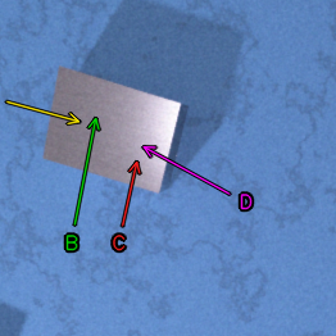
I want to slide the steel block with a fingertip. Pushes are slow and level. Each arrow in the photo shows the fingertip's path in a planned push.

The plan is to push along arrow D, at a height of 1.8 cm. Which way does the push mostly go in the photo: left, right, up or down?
left

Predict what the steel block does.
It slides along with almost no turn.
